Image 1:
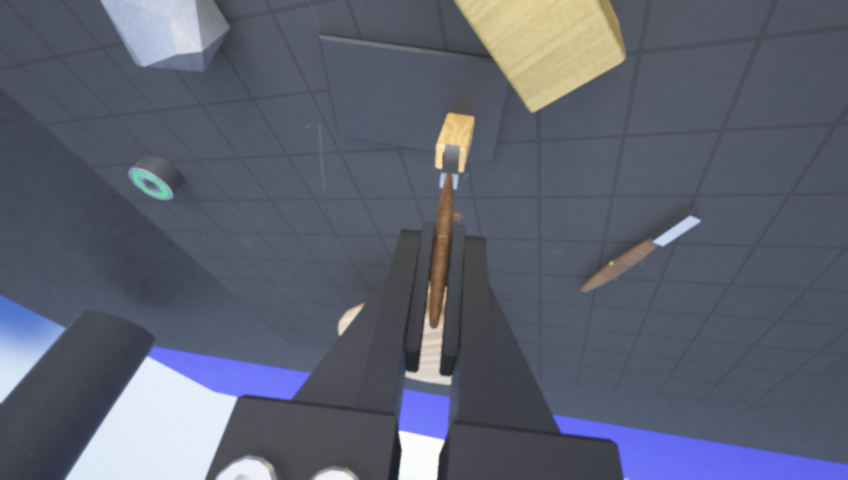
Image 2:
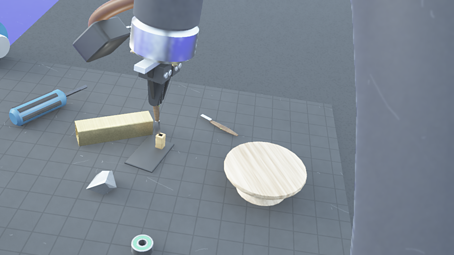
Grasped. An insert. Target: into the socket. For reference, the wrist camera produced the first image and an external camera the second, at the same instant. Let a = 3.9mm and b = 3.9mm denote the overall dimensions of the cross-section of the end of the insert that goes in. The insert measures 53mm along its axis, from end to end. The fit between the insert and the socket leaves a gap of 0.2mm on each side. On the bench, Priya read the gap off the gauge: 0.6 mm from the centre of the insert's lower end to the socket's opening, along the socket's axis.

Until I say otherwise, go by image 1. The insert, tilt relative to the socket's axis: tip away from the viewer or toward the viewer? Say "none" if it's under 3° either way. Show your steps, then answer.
If it were straight, the insert would be seen about 38° from end-on
It's seen about 28° from end-on
Its back end leans 38 - 28 = 10° toward the viewer, so its tip points away from the viewer
Final answer: Away
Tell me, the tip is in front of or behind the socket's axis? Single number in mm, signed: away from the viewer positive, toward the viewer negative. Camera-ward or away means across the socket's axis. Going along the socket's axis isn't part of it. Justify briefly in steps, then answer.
Image 1: tip at [452, 151], socket at [449, 159]
Image 2: tip at [158, 133], socket at [160, 135]
Let g be the gap along the axis, d the offset away from image 1's camera, and s the offset to the right in image 1
s ≈ -0.1 mm
In image 1 it looks -2.2 mm out along the axis: 0.64 g + 0.77 d = -2.2
In image 2 it looks 1.6 mm out along the axis: 0.79 g - 0.35 d + 0.5 s = 1.6
Solving: g = 0.6 mm, d = -3.4 mm
Final answer: -3.4
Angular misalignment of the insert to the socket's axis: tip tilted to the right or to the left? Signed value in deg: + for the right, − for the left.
-5
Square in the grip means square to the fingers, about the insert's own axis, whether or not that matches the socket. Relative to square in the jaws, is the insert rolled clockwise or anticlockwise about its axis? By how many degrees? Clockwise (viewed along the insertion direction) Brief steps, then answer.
Across its tip, its midline runs from [444, 150] to [459, 151]
Square in the fingers, that would run from [444, 150] to [459, 151]
So it's rolled about 0°
Final answer: 0°
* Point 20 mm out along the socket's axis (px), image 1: [433, 213]
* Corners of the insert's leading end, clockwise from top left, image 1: [445, 143], [460, 144], [458, 158], [443, 157]
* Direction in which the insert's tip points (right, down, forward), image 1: [0.10, -0.66, 0.74]
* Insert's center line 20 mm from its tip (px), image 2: [156, 116]
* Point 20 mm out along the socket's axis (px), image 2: [161, 119]
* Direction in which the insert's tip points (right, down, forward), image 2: [0.00, 0.90, 0.44]
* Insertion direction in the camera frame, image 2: [-0.11, 0.80, 0.58]
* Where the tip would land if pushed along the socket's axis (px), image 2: [158, 133]
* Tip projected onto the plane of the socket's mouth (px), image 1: [452, 149]
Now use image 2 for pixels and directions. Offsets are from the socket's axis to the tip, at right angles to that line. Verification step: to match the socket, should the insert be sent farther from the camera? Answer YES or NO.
NO
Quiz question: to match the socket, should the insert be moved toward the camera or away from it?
Toward it
